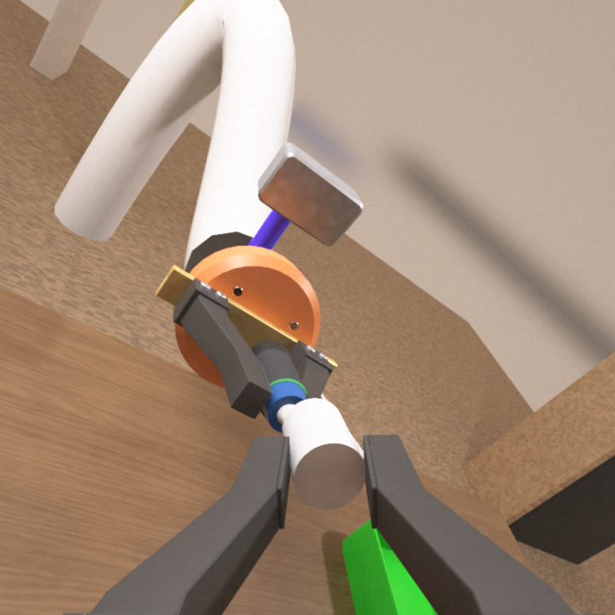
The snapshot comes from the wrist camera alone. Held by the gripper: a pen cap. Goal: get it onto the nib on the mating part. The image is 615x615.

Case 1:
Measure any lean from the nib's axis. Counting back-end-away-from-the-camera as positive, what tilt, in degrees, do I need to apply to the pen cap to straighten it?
7.2 degrees
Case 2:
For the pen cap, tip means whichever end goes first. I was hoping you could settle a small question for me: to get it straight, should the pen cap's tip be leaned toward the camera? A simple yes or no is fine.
Yes
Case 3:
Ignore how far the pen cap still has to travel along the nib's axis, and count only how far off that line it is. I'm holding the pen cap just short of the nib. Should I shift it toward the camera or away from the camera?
I should shift it toward the camera.
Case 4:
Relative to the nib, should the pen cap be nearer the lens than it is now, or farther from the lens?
Nearer
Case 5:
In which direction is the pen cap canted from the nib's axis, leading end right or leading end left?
Right
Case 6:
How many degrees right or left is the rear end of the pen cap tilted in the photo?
2.5° left.
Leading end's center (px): (312, 426)
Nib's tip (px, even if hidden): (292, 423)
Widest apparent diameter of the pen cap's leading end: 61 px
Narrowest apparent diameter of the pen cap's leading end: 54 px
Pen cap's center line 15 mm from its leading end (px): (321, 450)
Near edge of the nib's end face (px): (289, 418)
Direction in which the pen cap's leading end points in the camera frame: [-0.16, -0.22, 0.96]
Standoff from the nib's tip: 2.7 mm
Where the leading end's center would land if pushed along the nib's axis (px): (310, 421)
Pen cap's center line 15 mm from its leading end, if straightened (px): (325, 455)
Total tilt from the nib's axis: 7.7°
